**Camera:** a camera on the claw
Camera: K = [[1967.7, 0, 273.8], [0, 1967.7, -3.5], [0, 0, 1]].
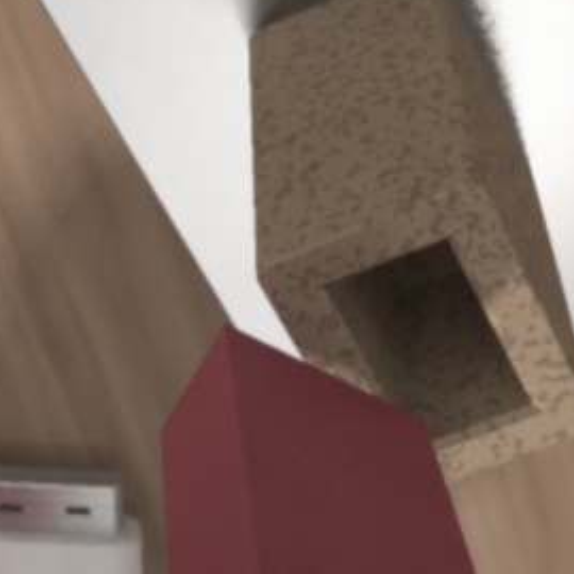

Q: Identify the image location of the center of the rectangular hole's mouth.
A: (431, 351)
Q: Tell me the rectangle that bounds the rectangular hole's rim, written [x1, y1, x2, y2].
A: [324, 243, 533, 453]
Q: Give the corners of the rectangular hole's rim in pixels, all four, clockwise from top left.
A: (324, 291), (448, 243), (533, 409), (415, 453)
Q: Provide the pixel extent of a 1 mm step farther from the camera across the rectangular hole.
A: 7.0
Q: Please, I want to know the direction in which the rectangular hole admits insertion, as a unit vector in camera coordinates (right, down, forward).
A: [-0.03, -0.47, 0.88]
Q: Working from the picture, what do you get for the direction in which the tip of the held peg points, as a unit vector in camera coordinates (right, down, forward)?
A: [-0.08, -0.26, 0.96]
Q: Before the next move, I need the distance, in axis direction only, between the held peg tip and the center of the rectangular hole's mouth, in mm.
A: 6
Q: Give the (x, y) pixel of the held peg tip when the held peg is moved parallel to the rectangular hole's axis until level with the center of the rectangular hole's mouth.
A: (290, 386)
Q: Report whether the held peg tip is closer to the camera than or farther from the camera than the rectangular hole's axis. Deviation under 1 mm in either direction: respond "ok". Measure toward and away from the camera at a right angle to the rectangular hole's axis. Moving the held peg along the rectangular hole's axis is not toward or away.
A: farther
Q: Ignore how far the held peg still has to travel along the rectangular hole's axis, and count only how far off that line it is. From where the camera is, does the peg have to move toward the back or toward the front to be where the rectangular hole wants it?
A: front
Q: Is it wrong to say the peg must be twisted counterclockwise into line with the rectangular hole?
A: Yes
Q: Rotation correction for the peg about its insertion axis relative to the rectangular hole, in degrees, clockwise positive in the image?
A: +35
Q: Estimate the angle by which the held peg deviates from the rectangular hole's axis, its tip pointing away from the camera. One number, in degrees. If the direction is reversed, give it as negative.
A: 12
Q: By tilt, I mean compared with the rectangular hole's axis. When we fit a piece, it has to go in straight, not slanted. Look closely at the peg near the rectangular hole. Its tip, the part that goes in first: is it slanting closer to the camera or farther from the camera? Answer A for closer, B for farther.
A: B
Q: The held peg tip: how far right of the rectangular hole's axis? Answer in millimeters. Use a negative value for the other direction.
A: -16
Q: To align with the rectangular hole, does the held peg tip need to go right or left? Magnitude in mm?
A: 16 mm right
